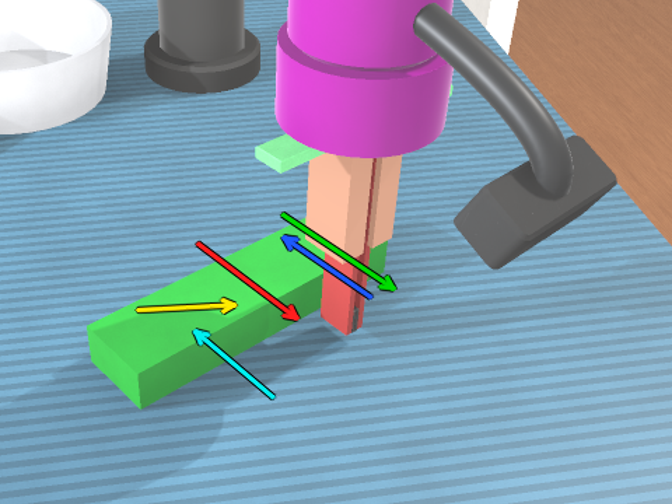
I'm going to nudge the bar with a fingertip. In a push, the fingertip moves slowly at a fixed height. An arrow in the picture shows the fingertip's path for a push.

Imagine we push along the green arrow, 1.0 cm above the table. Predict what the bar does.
It slides, and turns clockwise by about 40° (seen from above).
